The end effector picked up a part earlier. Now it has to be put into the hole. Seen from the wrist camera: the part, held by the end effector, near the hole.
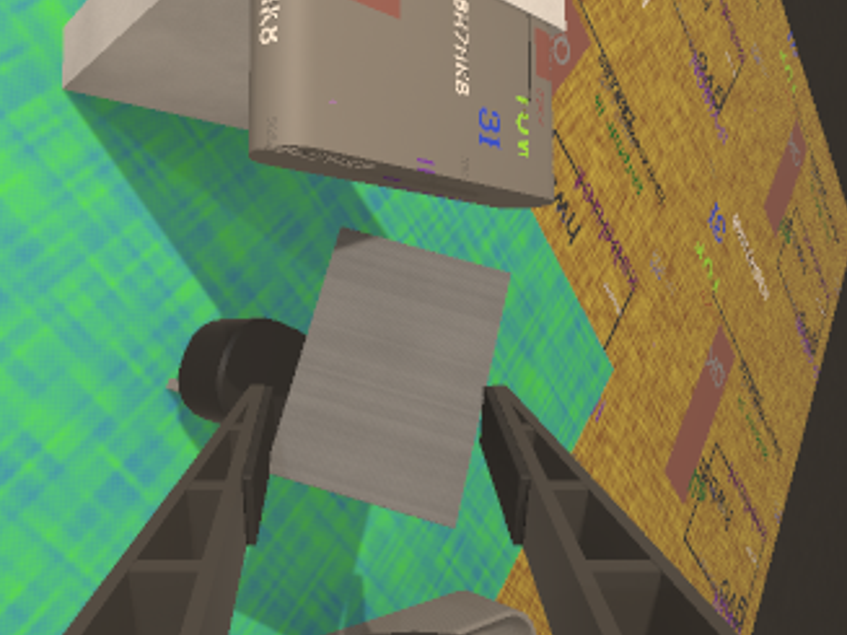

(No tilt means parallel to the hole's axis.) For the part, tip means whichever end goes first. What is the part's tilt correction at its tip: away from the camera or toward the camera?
The tip needs 16° toward the camera.
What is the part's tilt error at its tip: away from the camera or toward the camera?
The tip is off by 16° away from the camera.
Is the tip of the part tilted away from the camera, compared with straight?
Yes
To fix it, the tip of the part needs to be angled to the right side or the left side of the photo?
It needs to be angled to the left side.
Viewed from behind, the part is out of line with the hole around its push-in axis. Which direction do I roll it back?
Clockwise
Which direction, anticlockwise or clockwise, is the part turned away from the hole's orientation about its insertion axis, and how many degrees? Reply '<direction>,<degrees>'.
anticlockwise,39
